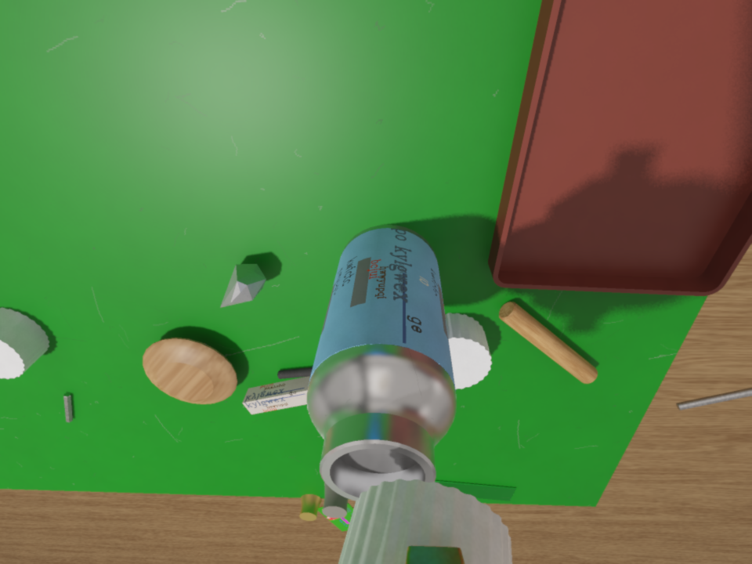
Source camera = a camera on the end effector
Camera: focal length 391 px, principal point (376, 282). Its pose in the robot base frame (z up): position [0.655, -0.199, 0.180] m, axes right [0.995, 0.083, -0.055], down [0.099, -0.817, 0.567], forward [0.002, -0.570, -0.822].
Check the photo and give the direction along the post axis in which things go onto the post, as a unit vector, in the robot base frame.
[0.00, 0.00, -1.00]

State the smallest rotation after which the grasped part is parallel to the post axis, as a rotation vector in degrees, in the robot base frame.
[3, 10, 0]

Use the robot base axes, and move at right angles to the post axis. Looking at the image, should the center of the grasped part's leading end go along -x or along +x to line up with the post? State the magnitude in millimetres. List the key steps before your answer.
Move right ≈ -14.8 mm, along [0.99, 0.12, 0.00]
Move to the far side ≈ -0.2 mm, along [0.12, -0.99, 0.00]
x: -14.8 × 0.99 + -0.2 × 0.12 = -14.7 mm
So: 14.7 mm -x

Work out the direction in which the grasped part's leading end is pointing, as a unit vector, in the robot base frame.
[0.18, -0.05, -0.98]

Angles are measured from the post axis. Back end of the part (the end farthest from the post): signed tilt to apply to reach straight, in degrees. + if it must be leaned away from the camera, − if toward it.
4°

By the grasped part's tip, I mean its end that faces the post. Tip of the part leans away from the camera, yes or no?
Yes

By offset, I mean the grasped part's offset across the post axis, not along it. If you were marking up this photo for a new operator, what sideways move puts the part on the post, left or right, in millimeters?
Left, 14.8 mm

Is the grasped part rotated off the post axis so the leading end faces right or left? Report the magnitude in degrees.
10 deg right

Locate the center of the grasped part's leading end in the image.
(429, 528)

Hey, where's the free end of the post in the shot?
(377, 476)

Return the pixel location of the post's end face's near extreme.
(375, 443)

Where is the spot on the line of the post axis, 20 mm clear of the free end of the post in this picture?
(373, 551)

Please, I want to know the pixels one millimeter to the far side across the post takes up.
1.8

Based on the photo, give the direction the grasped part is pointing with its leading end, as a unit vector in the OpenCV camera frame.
[0.23, -0.50, 0.84]

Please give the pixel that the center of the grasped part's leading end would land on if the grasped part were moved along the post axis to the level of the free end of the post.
(426, 478)

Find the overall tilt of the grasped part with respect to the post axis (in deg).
11
